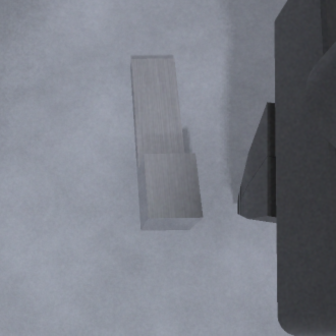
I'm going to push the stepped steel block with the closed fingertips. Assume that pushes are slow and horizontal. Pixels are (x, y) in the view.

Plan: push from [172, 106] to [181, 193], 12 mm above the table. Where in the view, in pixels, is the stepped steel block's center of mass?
[163, 162]

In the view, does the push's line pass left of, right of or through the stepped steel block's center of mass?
Right of it

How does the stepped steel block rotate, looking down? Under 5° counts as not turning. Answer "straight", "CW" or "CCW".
CW
